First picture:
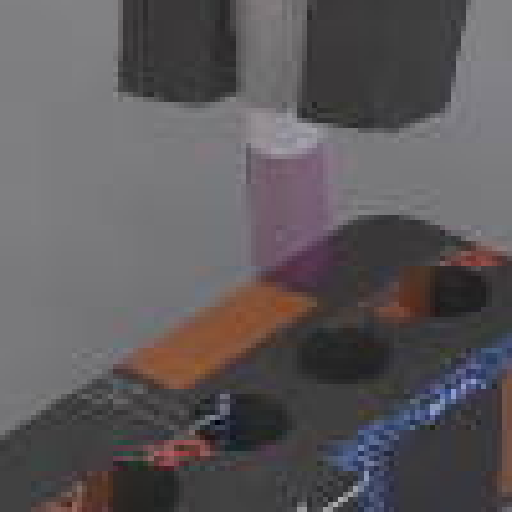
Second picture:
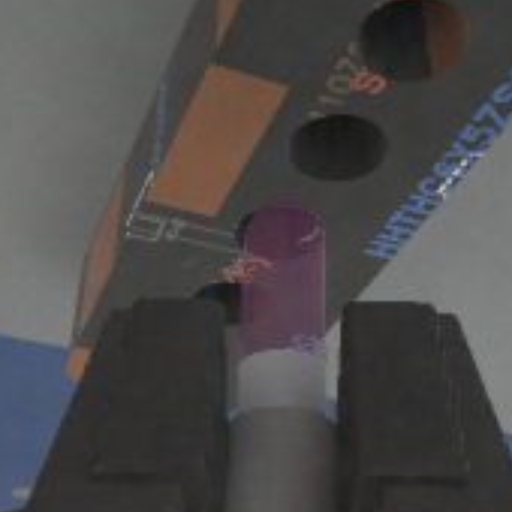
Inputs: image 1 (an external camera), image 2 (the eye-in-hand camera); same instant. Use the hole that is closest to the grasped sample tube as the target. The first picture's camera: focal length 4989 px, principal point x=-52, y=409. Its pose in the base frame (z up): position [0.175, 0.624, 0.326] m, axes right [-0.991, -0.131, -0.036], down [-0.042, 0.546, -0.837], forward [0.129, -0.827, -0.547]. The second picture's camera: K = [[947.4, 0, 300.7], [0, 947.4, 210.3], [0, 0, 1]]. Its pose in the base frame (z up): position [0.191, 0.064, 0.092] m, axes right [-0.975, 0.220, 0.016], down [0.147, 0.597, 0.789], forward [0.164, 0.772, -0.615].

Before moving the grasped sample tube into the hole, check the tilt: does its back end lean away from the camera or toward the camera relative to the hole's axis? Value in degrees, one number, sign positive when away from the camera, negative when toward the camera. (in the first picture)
-1
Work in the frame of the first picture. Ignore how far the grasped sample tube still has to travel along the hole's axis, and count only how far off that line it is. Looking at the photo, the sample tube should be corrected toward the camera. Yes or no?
Yes
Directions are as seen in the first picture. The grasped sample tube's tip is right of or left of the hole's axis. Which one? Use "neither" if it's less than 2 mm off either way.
left
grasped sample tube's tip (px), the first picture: x=289, y=284
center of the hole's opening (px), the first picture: x=342, y=355
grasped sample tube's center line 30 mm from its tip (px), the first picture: x=282, y=55
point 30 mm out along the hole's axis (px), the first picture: x=343, y=126
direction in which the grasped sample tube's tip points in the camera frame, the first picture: [0.06, 0.82, 0.56]
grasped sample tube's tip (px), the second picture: x=285, y=209
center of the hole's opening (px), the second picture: x=338, y=149
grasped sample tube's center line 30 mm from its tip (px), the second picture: x=281, y=471
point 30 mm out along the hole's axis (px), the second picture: x=350, y=381
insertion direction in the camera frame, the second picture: [-0.02, -0.79, 0.61]
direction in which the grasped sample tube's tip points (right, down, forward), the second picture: [0.00, -0.81, 0.59]
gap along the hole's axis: 8.5 mm
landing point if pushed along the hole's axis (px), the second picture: x=284, y=151
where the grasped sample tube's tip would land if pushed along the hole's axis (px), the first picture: x=288, y=348
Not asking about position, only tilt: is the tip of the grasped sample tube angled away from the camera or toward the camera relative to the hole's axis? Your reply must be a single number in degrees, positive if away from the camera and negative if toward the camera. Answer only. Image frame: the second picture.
-2
